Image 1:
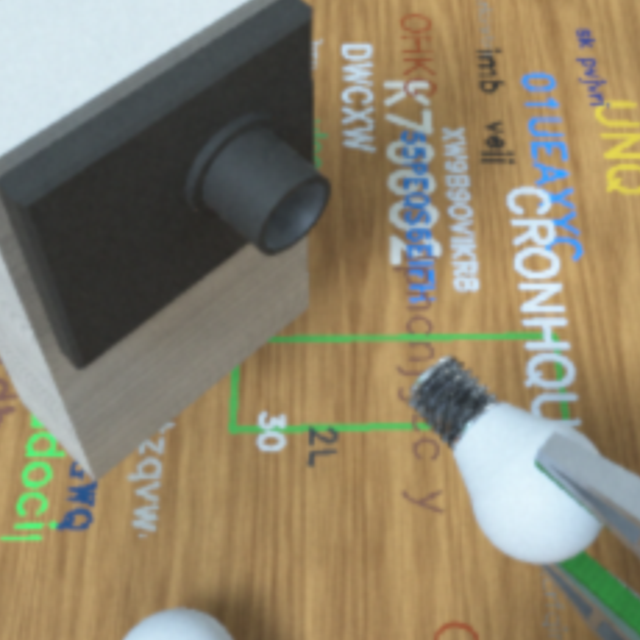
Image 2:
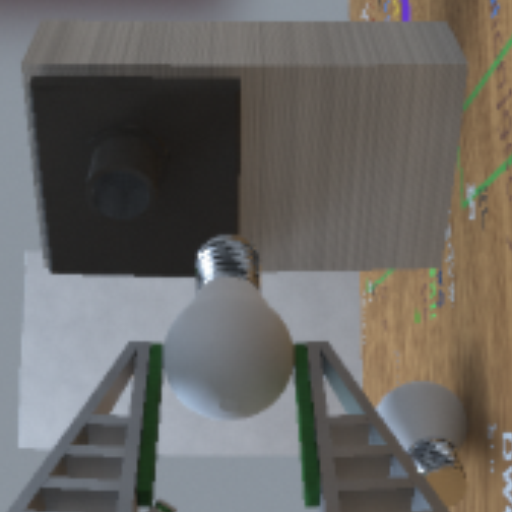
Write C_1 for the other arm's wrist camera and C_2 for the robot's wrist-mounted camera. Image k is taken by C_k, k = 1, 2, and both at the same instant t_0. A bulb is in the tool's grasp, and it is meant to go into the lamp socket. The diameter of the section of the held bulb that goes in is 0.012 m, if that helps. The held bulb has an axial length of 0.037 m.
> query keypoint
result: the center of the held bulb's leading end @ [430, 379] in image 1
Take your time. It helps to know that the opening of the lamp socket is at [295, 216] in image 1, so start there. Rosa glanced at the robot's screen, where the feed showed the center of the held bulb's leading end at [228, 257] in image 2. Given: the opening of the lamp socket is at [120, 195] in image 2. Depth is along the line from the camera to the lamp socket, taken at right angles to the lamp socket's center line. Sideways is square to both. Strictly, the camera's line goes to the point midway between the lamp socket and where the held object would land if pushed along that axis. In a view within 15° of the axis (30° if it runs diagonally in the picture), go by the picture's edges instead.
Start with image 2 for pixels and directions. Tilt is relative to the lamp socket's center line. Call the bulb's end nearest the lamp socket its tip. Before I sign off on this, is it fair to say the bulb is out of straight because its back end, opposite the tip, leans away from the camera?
Yes
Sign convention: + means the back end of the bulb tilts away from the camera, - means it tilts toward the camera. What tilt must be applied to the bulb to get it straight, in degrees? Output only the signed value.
-4
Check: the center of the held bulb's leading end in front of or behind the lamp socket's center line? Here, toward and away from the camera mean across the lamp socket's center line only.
In front
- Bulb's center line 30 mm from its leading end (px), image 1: [560, 510]
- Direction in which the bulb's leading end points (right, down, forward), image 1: [-0.68, -0.62, 0.39]
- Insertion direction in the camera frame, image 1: [-0.73, -0.58, 0.36]
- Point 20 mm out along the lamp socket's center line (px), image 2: [110, 250]
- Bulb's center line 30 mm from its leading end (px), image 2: [228, 375]
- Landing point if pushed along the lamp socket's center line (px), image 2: [229, 179]
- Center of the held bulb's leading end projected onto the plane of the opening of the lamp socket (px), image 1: [317, 279]
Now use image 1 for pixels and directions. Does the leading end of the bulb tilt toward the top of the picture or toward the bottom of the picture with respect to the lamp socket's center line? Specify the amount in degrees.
Up, 4 degrees
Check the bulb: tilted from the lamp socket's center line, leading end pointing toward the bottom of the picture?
No
